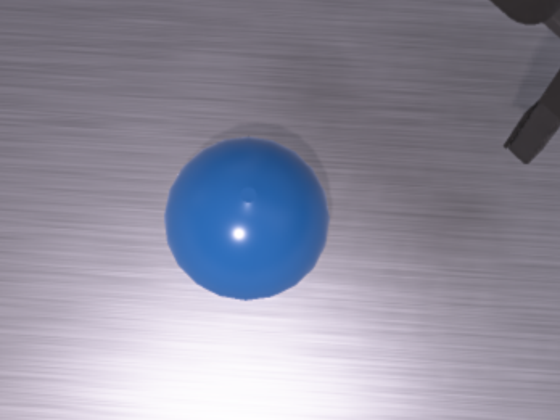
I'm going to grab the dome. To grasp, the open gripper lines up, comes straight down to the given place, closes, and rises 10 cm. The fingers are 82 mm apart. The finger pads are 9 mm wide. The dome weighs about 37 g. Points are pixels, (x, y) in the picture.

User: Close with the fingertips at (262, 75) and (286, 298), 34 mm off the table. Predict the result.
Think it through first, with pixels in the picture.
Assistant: Way in: clear.
Between the pads: nothing. They close 3 mm short of it.
Answer: The fingers miss it, and close on air.
